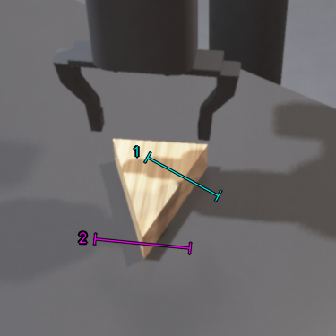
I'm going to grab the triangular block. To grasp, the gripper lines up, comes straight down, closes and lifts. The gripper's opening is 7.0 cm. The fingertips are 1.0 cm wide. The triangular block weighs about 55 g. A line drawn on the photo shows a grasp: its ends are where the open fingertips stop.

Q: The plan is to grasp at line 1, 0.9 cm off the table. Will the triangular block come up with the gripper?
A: No
